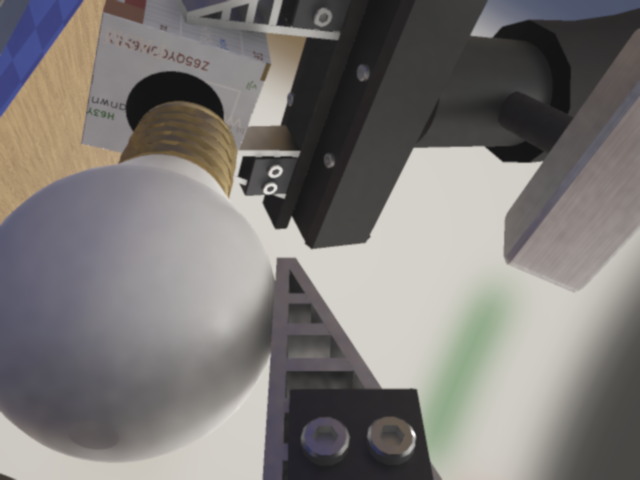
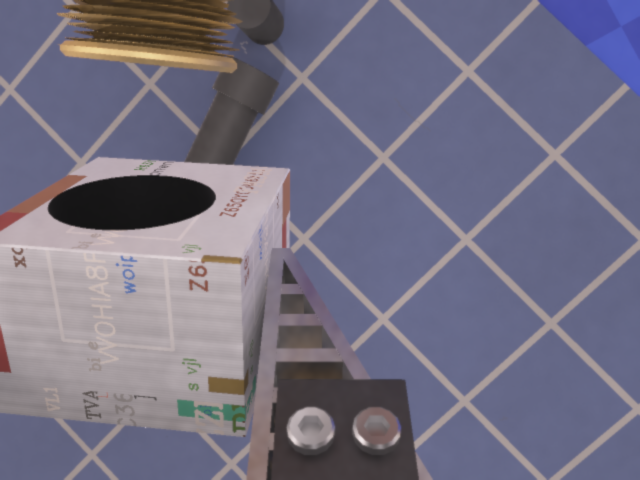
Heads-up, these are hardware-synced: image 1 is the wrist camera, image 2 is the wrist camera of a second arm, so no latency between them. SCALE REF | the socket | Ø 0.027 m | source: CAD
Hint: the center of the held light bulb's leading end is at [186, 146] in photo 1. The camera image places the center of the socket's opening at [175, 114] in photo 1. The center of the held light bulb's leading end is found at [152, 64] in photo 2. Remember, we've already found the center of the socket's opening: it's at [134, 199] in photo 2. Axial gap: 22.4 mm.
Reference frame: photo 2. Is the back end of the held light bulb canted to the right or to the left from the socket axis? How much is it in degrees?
right, 6°
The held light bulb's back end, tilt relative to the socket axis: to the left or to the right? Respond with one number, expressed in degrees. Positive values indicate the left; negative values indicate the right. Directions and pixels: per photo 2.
-6
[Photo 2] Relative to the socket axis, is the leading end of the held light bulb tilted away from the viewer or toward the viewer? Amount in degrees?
toward, 7°
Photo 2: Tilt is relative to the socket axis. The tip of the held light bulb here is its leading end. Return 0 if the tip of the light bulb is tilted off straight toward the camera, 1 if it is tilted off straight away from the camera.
0
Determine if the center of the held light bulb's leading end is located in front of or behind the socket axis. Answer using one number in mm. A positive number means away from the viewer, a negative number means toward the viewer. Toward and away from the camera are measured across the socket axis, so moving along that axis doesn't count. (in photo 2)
-4.1
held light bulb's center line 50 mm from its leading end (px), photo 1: [142, 283]
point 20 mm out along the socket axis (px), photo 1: [173, 157]
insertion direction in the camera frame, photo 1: [-0.15, -0.70, 0.70]
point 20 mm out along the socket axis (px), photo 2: [121, 77]
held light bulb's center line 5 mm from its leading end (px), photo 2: [152, 29]
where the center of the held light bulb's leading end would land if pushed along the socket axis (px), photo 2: [164, 205]
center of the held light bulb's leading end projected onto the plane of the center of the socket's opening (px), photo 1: [187, 99]
